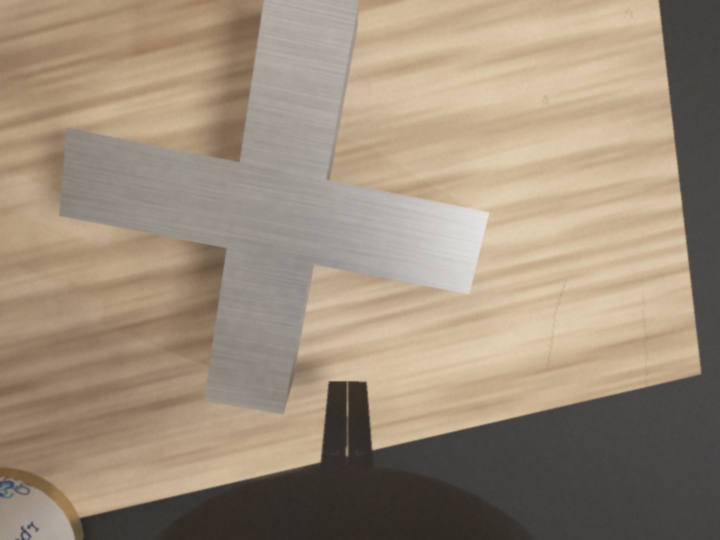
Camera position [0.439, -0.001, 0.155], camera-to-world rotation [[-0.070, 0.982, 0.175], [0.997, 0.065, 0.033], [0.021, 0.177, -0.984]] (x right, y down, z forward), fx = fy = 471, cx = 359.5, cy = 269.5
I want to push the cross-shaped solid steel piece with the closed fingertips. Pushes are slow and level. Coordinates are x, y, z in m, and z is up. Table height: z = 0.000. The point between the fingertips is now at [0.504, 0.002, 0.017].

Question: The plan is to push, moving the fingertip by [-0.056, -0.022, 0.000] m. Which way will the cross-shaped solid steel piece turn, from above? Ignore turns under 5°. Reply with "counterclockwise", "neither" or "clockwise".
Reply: neither

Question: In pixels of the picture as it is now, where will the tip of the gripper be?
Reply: [285, 210]

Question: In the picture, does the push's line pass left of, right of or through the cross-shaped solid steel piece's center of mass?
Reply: Through it
